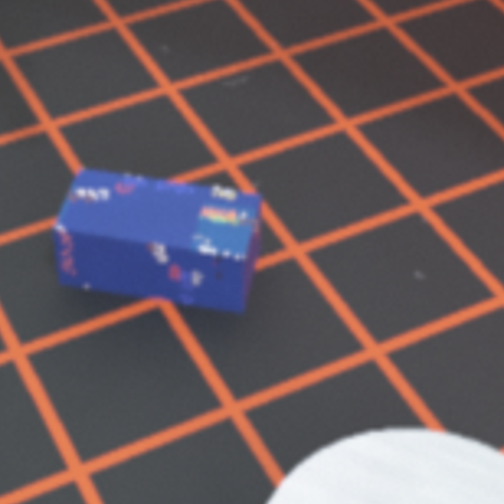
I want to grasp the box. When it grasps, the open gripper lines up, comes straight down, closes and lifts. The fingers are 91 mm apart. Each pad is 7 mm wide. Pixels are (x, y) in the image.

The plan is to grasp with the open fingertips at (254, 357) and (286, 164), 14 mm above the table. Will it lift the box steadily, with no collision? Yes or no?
No
